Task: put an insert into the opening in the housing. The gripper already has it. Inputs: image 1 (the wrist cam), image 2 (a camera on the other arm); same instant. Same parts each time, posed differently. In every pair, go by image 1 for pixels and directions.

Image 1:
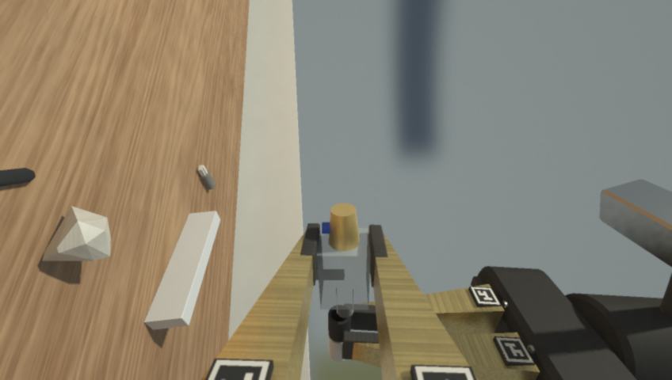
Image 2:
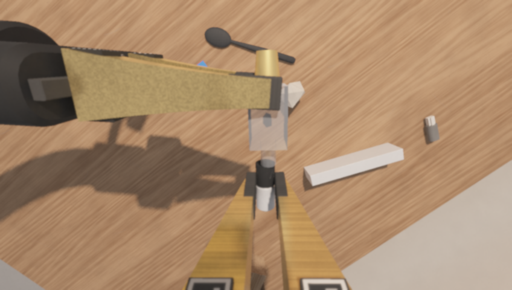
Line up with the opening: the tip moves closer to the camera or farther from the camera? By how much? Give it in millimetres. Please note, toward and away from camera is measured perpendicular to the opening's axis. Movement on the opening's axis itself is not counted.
Closer, 2.4 mm
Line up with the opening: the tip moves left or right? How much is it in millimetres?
Left, 3.7 mm
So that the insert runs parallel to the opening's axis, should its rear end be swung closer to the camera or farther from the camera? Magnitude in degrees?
0°
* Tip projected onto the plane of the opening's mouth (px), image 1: (345, 311)

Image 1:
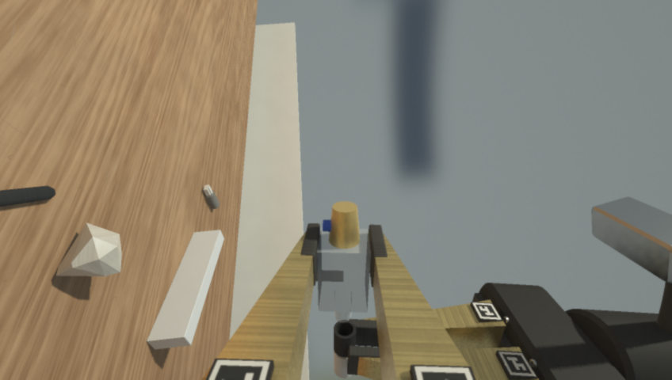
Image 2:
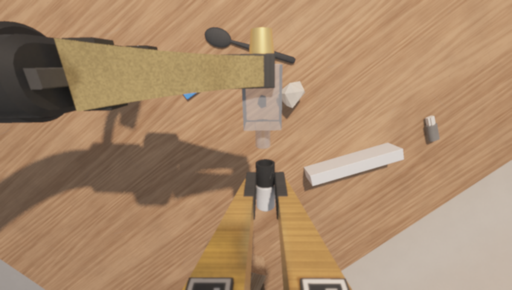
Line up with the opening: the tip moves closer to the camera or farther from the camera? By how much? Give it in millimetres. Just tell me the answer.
Farther, 1.6 mm
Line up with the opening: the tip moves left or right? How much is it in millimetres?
Right, 1.6 mm
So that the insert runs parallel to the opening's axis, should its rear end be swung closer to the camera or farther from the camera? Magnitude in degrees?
0°
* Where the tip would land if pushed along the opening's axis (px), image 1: (342, 330)

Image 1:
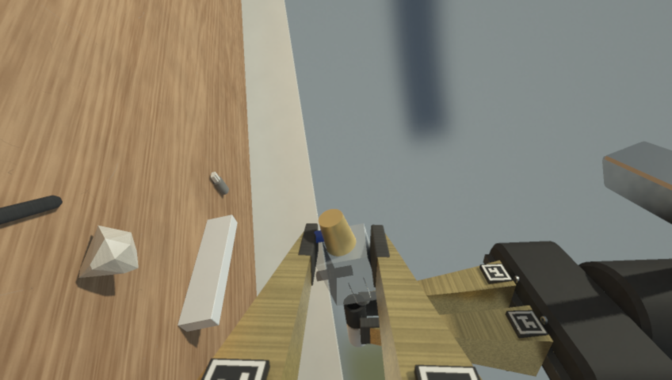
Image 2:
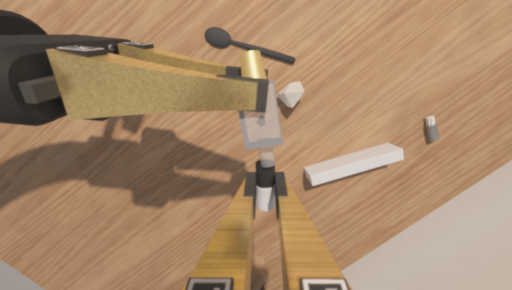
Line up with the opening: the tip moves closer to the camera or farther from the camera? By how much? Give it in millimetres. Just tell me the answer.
Closer, 1.8 mm
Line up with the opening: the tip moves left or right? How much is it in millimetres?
Left, 6.7 mm
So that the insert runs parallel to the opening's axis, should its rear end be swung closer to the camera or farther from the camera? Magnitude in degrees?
Farther, 8°
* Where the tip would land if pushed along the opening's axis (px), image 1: (363, 299)

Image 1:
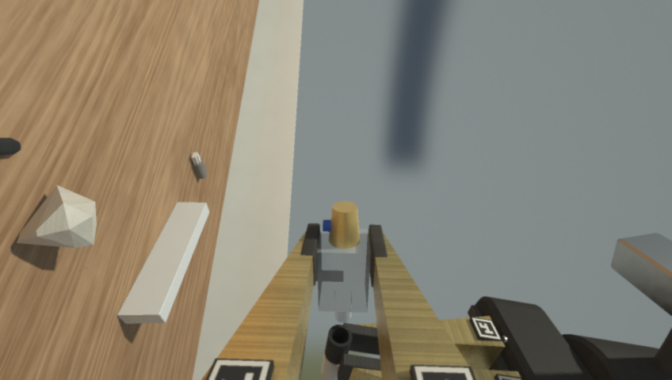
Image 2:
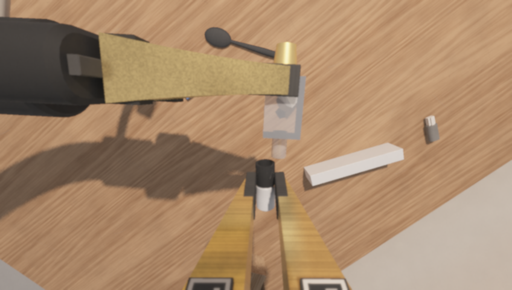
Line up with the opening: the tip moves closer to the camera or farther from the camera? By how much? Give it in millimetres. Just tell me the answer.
Closer, 10.3 mm
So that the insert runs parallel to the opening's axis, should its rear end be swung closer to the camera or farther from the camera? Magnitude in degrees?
Closer, 3°
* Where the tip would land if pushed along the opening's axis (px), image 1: (341, 321)
